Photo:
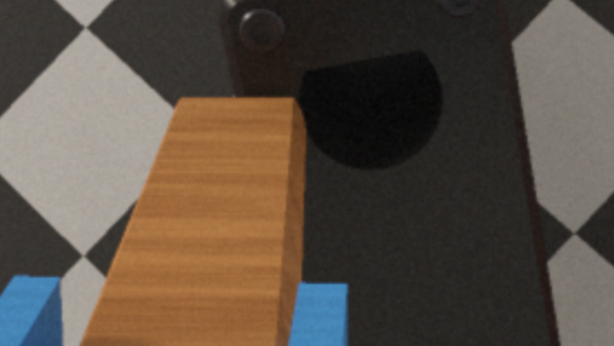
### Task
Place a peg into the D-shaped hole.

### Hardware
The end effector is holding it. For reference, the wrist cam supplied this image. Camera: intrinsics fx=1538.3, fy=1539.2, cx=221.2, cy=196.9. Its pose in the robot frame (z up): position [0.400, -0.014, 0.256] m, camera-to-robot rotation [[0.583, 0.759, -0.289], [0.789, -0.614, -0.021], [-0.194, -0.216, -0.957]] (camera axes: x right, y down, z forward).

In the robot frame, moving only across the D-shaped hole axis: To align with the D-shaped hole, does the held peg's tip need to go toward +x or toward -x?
+x
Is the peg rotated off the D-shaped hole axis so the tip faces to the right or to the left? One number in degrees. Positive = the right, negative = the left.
-3
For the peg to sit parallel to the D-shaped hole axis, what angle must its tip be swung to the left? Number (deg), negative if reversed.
-3
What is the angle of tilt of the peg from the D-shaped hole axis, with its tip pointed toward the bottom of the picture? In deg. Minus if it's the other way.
0
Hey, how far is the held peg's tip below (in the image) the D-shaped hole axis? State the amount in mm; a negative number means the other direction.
5
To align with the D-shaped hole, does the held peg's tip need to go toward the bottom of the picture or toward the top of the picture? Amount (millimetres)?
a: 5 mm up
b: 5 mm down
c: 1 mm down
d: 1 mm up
a
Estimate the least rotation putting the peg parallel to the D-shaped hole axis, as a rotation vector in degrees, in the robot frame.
[2, -1, -1]
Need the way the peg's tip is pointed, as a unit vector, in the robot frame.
[-0.45, 0.20, -0.87]
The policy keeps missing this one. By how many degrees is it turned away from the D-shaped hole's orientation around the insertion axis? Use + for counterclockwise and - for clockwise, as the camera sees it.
-11°
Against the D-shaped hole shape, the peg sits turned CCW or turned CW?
CW
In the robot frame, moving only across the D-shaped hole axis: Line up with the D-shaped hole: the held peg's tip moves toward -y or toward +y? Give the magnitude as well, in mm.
16 mm +y
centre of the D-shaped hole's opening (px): (370, 101)
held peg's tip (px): (237, 136)
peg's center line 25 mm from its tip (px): (226, 188)
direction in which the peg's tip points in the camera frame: [0.06, -0.28, 0.96]
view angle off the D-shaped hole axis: 13°
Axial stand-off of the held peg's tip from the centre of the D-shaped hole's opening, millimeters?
Can't tell exactly when looking along the axis: roughly 0 to 9 mm. A side view would settle it.
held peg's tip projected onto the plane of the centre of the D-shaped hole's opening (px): (238, 132)
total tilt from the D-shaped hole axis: 3°
